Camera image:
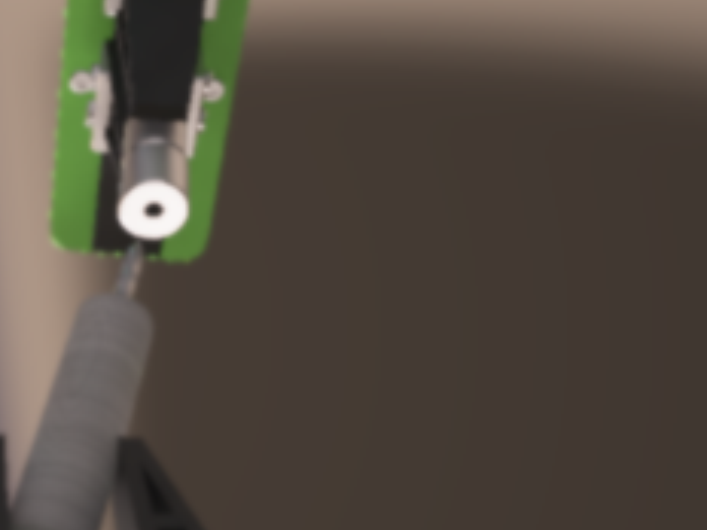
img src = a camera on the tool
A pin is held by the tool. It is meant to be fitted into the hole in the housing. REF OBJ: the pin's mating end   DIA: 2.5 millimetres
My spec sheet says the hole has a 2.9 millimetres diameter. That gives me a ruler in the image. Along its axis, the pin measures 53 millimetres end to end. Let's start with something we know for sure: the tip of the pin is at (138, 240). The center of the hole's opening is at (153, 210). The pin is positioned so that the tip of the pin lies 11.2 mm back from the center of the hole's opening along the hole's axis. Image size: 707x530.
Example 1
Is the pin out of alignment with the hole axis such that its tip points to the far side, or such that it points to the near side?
near side
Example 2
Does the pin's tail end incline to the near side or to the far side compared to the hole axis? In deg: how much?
far side, 6°
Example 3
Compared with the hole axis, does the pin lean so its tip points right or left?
right
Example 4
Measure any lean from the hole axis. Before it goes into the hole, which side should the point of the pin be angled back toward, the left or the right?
It should be angled back toward the left.
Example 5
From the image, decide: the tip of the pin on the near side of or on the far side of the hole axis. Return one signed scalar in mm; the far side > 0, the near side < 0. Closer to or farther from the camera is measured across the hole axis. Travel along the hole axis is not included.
-2
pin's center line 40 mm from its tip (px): (70, 468)
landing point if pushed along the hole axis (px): (140, 196)
